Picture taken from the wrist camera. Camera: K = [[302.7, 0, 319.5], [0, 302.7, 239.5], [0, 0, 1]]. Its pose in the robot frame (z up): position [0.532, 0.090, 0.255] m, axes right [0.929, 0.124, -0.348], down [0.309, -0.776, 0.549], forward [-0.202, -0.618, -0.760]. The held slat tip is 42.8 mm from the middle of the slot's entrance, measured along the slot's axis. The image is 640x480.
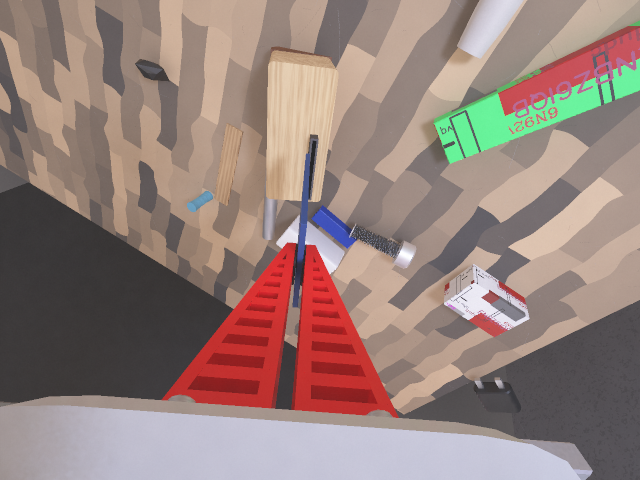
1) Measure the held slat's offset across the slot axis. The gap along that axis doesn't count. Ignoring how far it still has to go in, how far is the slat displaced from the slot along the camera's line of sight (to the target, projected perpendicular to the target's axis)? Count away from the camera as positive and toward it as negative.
-9 mm
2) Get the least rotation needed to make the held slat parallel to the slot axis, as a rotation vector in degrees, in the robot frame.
[2, 4, -1]
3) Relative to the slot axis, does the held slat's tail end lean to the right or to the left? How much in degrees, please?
4° left
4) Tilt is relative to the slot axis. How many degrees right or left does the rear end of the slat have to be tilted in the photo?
4° right.
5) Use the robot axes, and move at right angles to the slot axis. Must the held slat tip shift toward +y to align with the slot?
no
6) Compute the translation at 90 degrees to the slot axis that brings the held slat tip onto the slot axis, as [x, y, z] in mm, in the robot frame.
[6.9, -7.9, -3.3]
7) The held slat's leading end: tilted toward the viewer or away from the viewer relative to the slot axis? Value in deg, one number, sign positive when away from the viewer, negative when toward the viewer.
+3
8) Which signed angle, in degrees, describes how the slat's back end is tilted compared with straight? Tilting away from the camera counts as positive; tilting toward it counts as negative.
-3°
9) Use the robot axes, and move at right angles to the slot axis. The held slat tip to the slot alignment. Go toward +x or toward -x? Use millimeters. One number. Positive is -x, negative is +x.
-7
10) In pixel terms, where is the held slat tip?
[304, 190]
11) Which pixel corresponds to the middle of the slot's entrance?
[311, 171]
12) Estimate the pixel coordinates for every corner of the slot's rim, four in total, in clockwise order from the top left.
[312, 140], [316, 140], [309, 198], [306, 198]
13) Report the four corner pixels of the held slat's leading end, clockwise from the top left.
[305, 153], [310, 153], [303, 222], [299, 221]
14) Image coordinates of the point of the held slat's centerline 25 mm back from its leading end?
[303, 210]
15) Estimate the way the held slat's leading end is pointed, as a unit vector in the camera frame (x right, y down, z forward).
[-0.01, -0.59, 0.81]
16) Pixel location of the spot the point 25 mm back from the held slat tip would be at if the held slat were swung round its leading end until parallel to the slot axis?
[306, 212]
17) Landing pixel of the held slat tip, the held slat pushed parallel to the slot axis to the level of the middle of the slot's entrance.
[301, 161]
